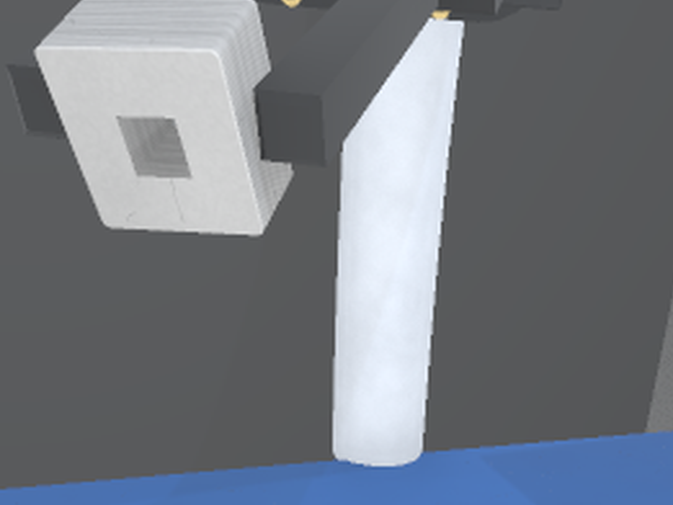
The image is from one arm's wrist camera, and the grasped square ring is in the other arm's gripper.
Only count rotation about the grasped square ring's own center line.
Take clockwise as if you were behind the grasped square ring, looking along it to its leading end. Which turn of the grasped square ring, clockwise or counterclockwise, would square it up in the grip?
Counterclockwise

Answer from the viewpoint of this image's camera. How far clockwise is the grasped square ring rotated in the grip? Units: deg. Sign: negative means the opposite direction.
-4

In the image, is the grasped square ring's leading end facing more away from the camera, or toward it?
Toward
